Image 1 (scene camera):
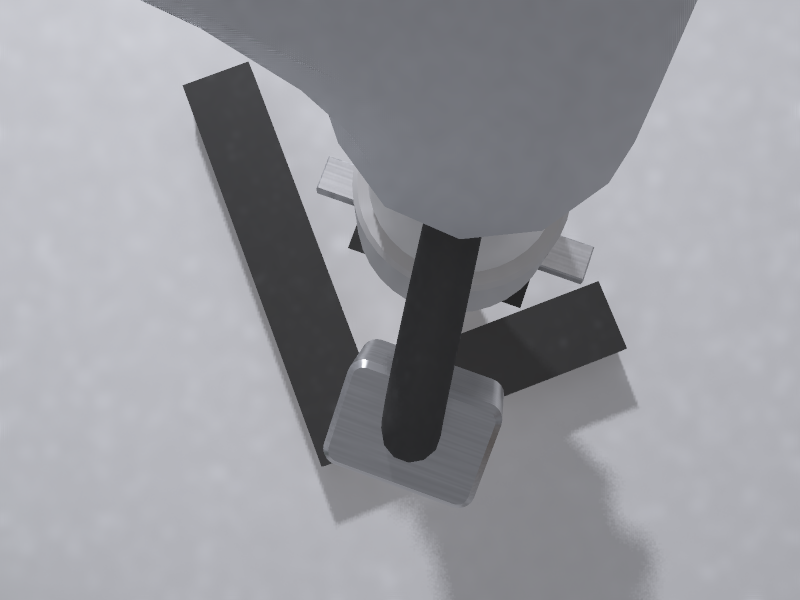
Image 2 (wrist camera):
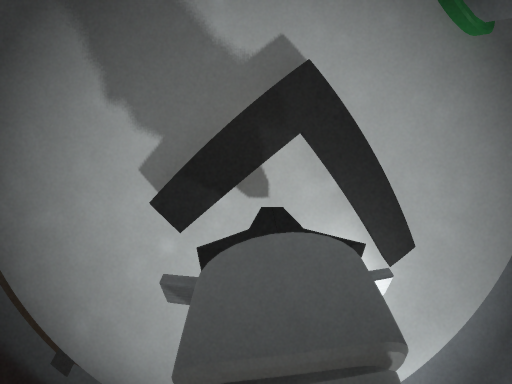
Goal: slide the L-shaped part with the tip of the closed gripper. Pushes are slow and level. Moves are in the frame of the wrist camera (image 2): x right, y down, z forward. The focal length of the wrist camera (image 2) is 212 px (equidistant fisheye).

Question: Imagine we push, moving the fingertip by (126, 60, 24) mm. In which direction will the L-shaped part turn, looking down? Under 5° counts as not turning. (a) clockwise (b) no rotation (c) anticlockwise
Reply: b
